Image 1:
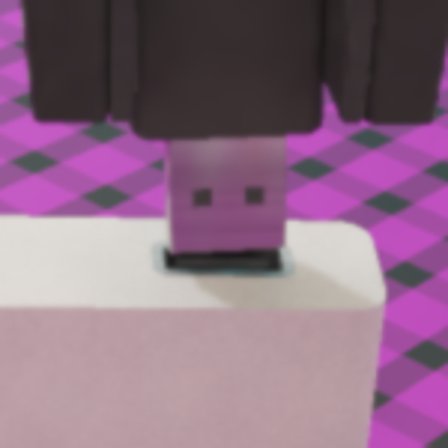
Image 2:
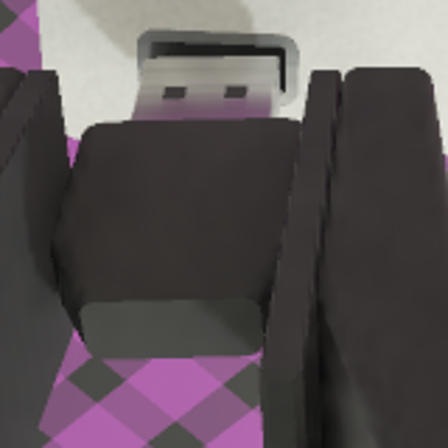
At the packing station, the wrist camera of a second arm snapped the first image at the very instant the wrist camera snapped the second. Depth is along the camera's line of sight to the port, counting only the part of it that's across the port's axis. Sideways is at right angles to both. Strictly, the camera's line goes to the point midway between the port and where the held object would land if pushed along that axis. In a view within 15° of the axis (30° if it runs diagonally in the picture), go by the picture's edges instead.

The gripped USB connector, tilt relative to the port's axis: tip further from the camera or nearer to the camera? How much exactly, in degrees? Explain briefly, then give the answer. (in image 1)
Tip at (225, 244)
20 mm back along its center line: (224, 43)
If it were straight, that would be at (236, 55)
The difference has a component of 13.3 px further from the camera
At about 4.34 px/mm, that's 13.3 / 4.34 = 3.1 mm
Its rear end leans asin(3.1 / 20) = 9° that way, so its tip points nearer to the camera
=> Nearer, 9 degrees

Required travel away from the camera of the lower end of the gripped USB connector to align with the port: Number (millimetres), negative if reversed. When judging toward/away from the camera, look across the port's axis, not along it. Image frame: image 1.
0.0

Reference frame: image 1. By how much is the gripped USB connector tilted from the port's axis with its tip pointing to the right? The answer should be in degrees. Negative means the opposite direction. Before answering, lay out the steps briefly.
Tip at (225, 244)
20 mm back along its center line: (224, 43)
If it were straight, that would be at (236, 55)
The difference has a component of 13.6 px to the left
At about 10.4 px/mm, that's 13.6 / 10.4 = 1.3 mm
Its rear end leans asin(1.3 / 20) = 4° that way, so its tip points to the right
=> 4

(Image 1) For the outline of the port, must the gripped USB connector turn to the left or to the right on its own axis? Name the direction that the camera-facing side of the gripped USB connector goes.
Left
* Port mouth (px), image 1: (223, 258)
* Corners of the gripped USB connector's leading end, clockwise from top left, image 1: (165, 239), (280, 233), (286, 248), (169, 254)
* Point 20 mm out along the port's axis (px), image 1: (233, 72)
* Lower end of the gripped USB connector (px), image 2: (213, 75)
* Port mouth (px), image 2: (218, 68)
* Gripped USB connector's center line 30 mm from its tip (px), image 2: (175, 312)
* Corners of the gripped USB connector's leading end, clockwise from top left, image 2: (144, 56), (278, 54), (281, 94), (150, 97)
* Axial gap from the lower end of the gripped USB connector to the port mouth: 1.7 mm
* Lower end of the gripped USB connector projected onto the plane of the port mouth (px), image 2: (216, 67)
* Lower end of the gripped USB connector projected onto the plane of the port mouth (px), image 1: (224, 258)
